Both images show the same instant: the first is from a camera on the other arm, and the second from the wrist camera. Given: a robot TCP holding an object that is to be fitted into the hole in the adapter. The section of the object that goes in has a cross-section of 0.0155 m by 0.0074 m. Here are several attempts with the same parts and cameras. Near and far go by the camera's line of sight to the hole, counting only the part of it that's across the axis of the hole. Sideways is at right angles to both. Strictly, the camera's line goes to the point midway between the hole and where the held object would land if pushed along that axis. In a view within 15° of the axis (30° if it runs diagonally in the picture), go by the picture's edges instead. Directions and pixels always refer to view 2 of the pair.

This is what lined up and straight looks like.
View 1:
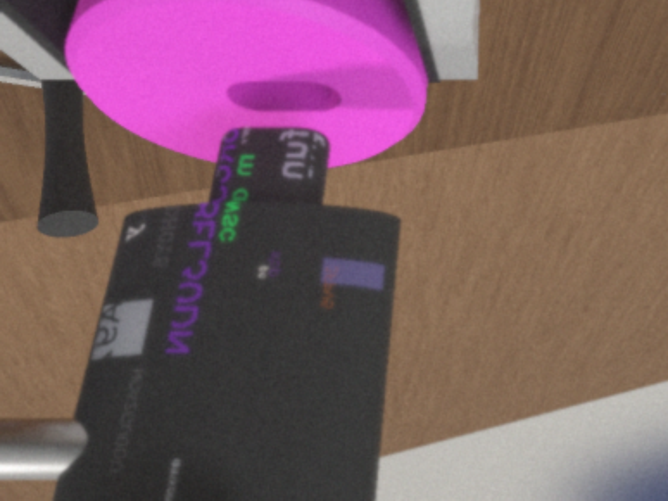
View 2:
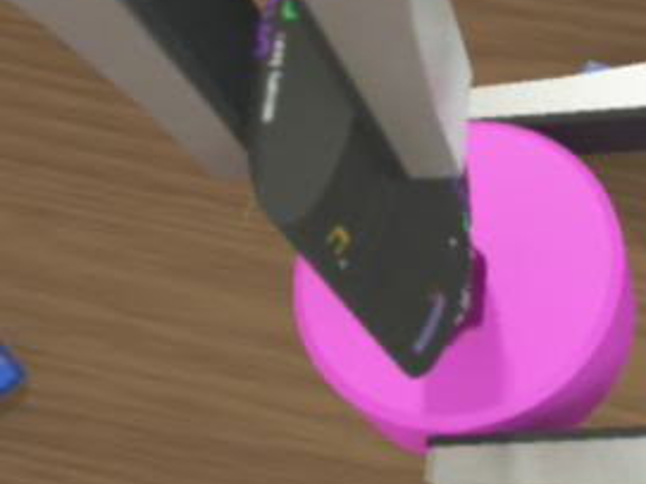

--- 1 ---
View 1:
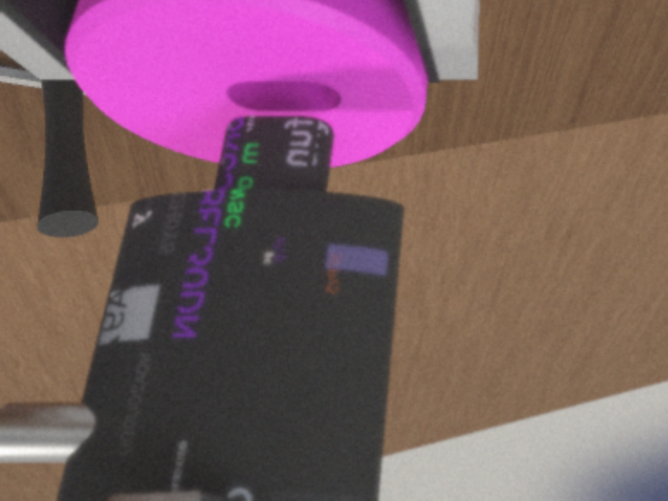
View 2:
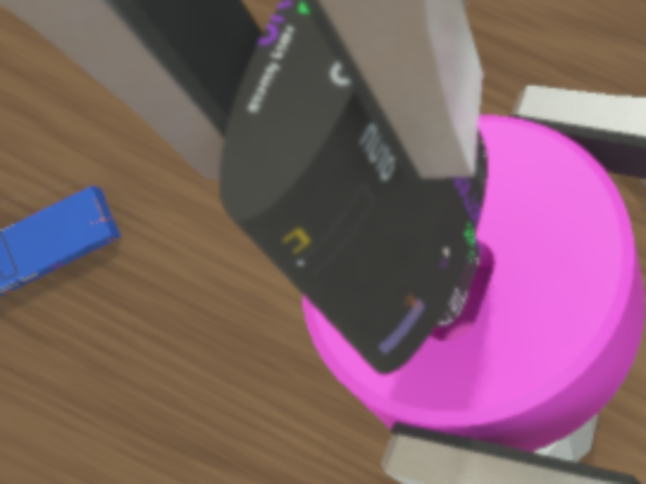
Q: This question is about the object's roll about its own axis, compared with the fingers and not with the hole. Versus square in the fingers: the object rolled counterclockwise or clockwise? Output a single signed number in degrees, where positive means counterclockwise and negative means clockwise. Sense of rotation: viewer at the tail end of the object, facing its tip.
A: -15
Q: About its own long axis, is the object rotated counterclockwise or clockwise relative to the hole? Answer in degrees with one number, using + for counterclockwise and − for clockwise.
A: 0
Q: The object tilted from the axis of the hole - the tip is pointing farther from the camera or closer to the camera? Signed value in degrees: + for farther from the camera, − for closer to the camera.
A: 0

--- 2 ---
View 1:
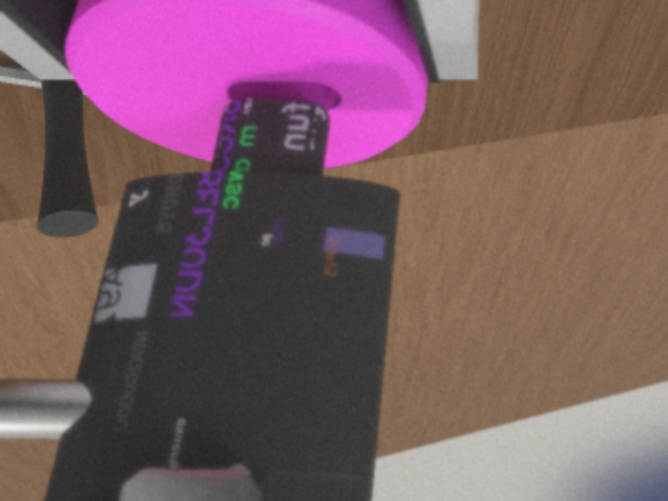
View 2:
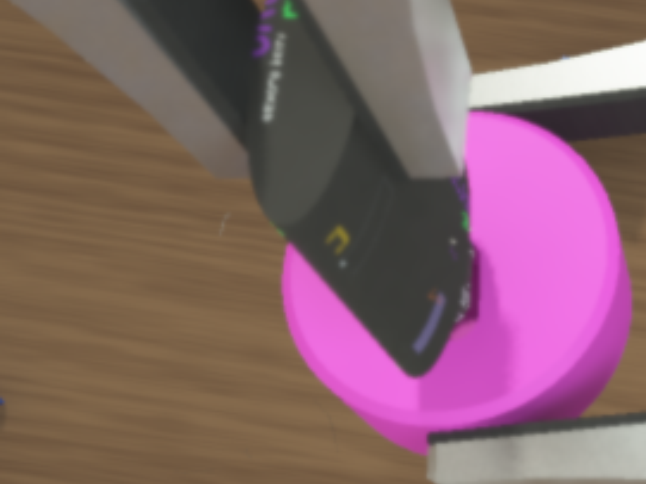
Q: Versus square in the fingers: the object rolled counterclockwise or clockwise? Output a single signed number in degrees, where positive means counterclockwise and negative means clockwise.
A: 0
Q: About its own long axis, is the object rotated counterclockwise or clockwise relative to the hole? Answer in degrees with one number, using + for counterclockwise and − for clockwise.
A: -3
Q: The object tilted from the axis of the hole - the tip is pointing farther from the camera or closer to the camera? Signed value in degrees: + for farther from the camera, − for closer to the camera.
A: 0

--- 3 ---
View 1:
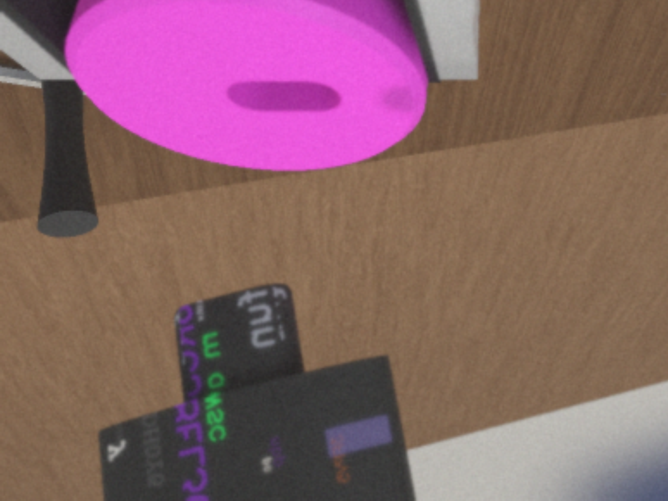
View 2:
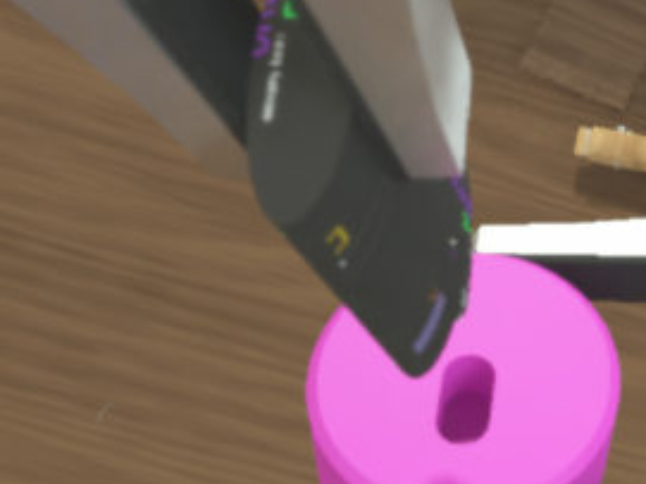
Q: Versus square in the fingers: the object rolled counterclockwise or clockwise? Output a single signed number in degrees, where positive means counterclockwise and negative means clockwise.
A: 0
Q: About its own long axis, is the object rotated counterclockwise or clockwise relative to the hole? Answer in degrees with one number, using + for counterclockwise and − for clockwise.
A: 1
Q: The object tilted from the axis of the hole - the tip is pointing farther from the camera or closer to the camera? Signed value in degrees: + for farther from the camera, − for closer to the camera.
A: 14

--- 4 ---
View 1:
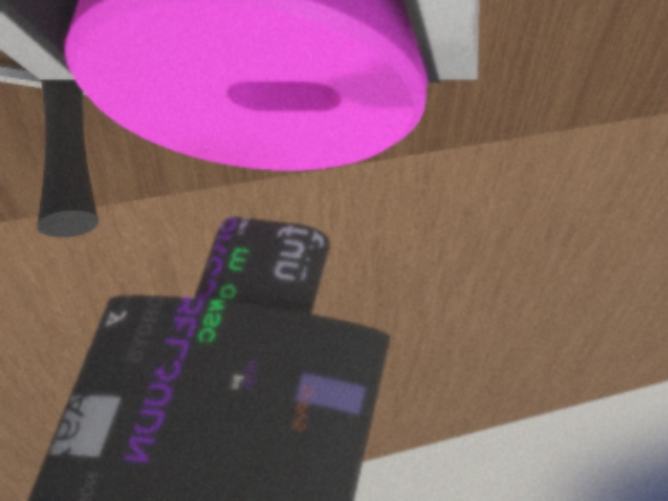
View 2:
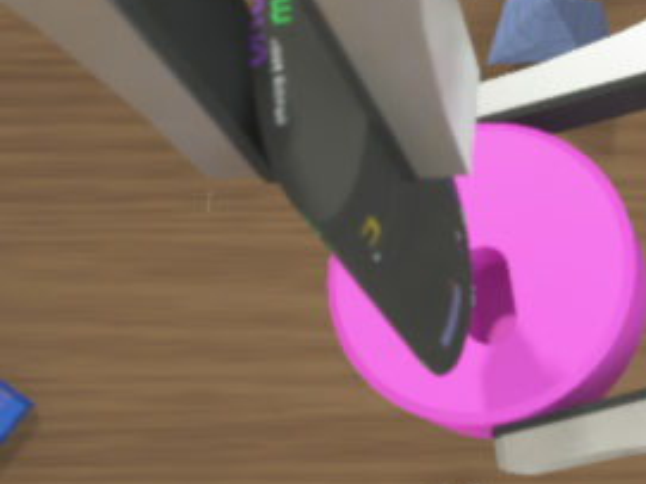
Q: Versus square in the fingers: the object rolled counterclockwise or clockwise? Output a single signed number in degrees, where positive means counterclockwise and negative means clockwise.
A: 12
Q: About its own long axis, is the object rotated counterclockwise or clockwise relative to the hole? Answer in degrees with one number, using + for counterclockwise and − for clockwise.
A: 0
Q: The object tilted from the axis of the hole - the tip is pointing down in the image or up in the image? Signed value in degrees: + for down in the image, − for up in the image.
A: 7

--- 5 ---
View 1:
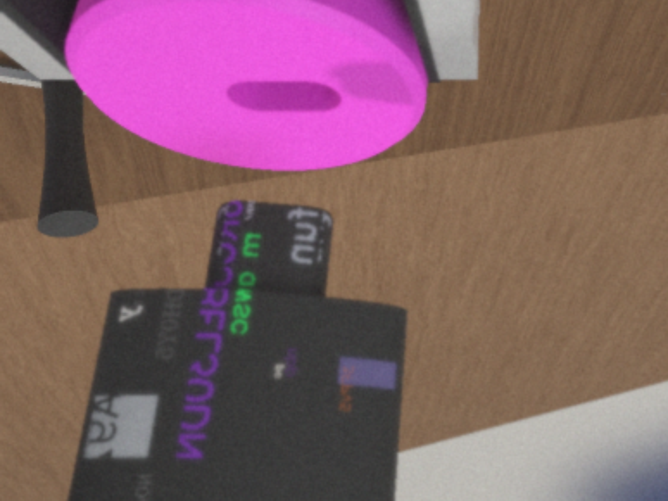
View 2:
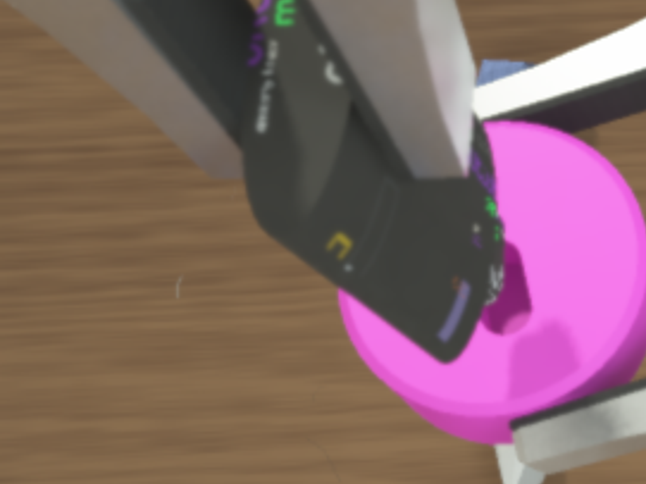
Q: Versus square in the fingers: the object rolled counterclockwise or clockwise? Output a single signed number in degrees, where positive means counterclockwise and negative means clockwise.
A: 0
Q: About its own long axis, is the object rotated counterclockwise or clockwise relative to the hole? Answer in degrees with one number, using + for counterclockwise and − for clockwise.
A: -15
